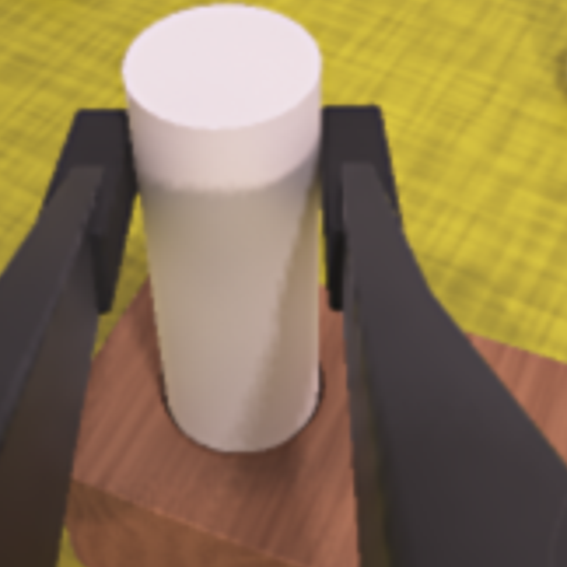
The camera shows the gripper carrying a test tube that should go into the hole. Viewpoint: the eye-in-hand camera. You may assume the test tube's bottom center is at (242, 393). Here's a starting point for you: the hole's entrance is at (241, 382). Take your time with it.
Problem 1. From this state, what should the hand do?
Move the test tube 4.0 mm further from the camera. Then slide it straight in.
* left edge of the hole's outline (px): (159, 382)
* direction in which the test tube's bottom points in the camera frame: [0.01, 0.74, 0.67]
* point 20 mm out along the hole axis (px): (240, 300)
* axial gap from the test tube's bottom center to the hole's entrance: 2.4 mm
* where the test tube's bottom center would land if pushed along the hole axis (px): (242, 402)
